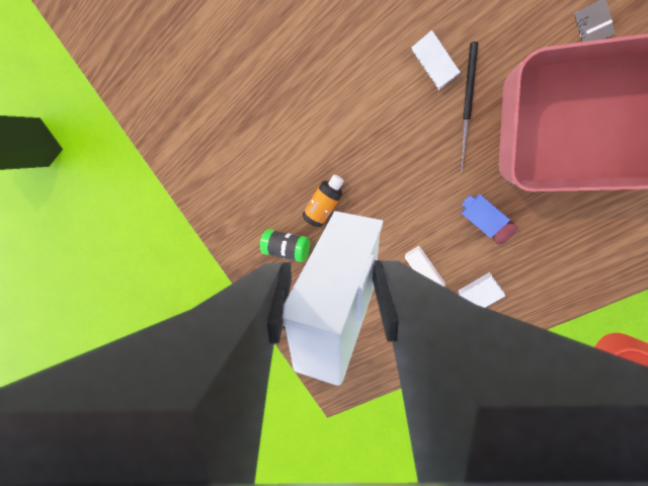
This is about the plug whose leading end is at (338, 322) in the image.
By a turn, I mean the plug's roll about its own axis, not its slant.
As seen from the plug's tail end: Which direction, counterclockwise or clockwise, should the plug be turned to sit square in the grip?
counterclockwise
